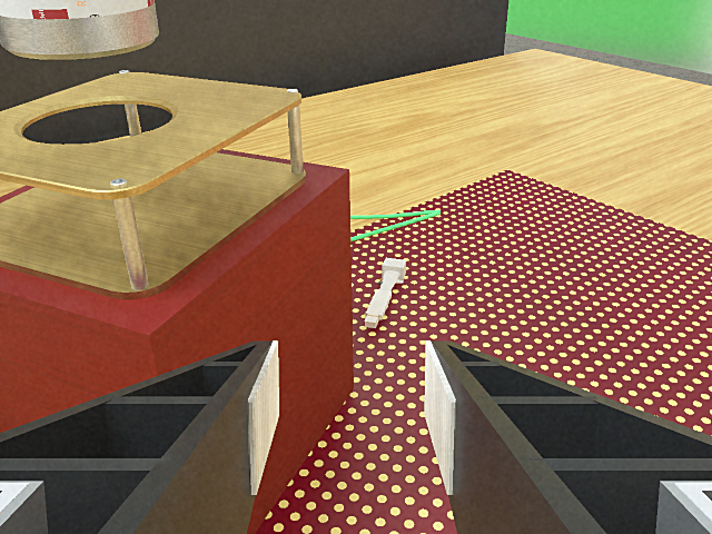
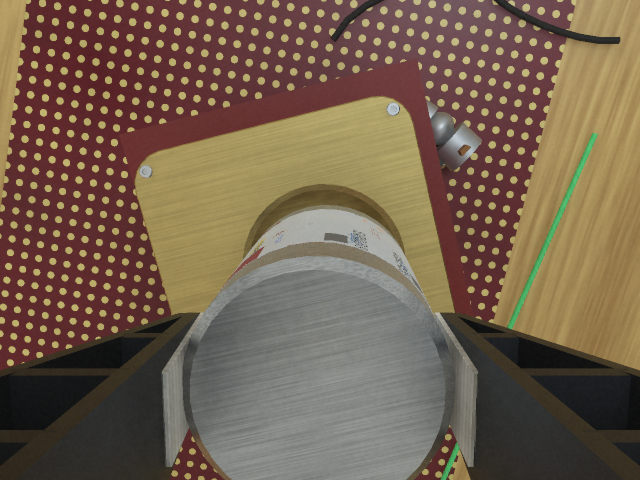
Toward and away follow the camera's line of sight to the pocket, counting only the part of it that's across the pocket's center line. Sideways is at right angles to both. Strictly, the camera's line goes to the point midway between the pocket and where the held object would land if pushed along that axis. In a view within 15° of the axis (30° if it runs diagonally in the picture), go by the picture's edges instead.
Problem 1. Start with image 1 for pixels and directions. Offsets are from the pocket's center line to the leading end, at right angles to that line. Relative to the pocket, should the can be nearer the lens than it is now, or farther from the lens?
Nearer
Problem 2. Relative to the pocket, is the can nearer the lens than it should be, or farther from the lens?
Farther
